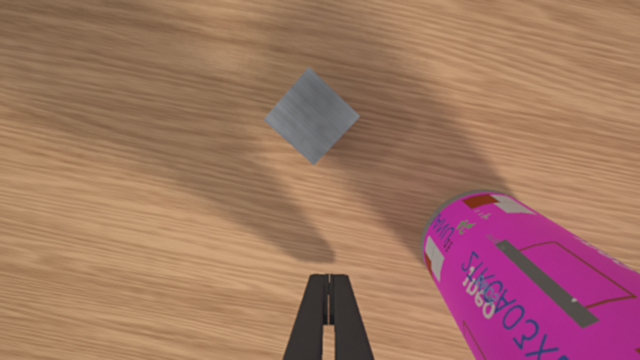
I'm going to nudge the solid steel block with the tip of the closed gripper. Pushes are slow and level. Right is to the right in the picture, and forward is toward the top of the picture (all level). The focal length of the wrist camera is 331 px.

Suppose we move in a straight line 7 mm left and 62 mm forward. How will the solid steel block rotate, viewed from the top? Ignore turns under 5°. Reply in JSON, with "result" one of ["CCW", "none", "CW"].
{"result": "none"}

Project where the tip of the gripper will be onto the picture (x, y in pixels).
[314, 149]

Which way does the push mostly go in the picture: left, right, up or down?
up

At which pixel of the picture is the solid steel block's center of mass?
[312, 116]

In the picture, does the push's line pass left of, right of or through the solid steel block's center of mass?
Through it

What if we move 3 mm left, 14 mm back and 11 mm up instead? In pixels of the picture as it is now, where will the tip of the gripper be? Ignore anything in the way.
[322, 319]

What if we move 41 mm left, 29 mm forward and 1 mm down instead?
[238, 219]

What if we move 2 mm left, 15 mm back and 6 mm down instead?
[325, 298]
